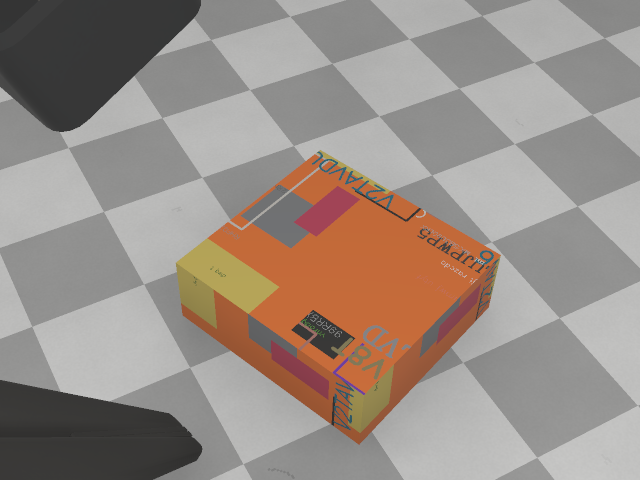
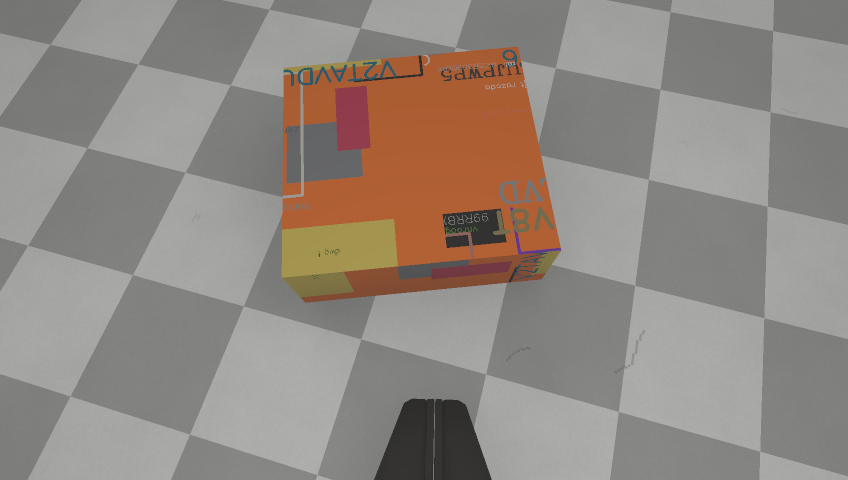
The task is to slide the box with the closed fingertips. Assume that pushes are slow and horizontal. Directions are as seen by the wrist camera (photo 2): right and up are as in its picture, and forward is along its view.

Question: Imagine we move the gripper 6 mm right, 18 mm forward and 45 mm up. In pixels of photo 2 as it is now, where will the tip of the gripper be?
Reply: (455, 230)

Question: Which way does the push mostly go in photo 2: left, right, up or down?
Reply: up

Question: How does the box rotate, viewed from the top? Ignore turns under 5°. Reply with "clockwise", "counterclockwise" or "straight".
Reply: counterclockwise
